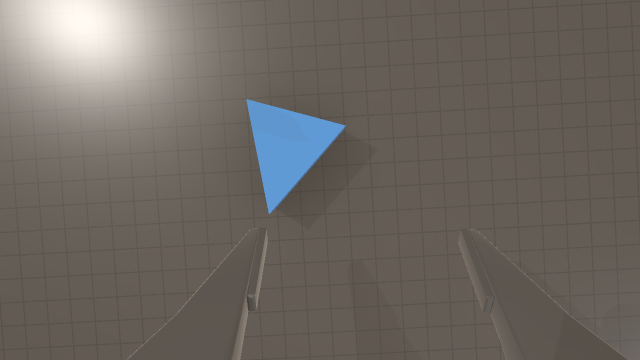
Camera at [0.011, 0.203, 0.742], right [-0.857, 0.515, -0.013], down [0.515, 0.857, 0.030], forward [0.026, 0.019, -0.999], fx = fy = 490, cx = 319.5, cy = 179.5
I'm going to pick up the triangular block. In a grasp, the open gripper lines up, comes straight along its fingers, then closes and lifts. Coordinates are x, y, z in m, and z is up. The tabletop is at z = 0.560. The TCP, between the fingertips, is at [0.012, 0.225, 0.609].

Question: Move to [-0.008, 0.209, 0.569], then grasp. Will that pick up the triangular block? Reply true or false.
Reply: false

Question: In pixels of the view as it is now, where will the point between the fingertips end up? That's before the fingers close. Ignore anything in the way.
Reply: [382, 151]

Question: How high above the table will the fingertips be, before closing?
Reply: 0.009 m

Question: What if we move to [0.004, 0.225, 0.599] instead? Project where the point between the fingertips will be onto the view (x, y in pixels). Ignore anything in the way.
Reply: [383, 216]

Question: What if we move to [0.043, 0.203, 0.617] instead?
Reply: [215, 227]

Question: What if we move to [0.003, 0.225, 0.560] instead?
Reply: [375, 202]
